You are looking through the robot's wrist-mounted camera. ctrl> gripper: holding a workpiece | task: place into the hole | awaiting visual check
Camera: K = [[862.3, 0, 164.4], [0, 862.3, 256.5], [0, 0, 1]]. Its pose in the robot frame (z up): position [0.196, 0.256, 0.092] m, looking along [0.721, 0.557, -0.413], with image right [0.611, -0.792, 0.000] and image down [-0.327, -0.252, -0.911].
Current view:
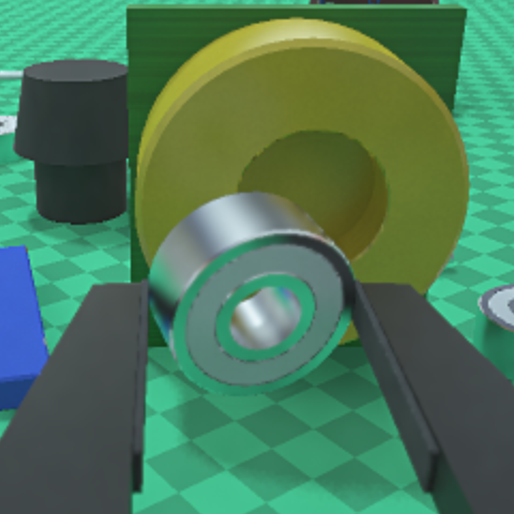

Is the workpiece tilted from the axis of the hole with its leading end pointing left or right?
left
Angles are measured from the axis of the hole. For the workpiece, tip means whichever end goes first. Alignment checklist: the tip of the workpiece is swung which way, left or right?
left
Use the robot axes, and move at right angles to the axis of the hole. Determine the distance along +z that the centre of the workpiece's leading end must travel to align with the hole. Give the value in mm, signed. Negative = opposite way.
-1.9
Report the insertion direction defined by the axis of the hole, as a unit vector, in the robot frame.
[0.79, 0.61, 0.00]
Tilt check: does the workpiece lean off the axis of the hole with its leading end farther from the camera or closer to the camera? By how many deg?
12 deg closer
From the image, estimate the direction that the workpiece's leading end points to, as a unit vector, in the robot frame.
[0.59, 0.80, 0.12]
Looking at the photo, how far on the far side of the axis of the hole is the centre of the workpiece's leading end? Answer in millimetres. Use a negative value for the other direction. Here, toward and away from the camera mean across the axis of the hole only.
-6.7
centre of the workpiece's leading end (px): (237, 275)
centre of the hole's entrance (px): (311, 205)
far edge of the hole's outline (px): (330, 270)
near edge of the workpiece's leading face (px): (215, 200)
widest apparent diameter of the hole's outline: 155 px
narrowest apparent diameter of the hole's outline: 139 px
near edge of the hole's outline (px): (291, 135)
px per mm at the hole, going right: 6.0
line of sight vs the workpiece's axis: 38 deg
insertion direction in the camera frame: [0.00, -0.41, 0.91]
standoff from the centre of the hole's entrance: 31.4 mm
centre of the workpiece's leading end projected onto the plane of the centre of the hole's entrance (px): (223, 195)
